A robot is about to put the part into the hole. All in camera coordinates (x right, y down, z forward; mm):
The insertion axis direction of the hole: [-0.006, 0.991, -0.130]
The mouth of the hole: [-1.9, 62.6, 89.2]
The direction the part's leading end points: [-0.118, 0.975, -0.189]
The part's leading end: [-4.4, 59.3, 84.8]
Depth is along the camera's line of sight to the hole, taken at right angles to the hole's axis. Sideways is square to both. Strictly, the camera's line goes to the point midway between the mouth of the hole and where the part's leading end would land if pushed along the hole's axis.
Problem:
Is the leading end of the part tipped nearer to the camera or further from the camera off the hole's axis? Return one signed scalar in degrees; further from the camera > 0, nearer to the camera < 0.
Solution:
-3

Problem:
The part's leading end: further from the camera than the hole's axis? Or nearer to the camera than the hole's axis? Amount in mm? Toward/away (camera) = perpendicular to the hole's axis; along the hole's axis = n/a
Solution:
4.7 mm nearer

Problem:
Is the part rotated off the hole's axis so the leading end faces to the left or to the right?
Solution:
Left

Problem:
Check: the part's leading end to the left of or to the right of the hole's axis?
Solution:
Left
